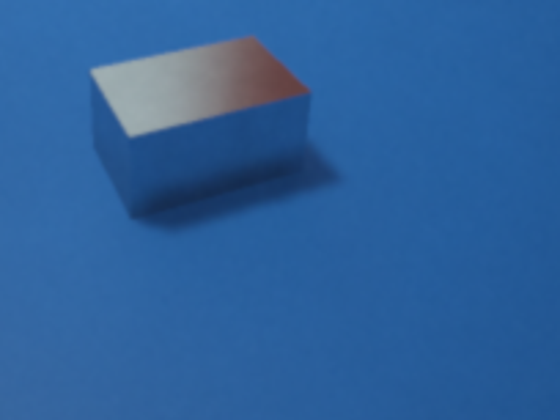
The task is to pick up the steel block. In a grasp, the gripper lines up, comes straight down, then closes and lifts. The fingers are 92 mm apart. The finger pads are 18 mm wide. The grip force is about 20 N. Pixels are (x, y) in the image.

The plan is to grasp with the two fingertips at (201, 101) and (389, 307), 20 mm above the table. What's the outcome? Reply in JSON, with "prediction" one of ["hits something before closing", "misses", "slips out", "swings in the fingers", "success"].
{"prediction": "hits something before closing"}
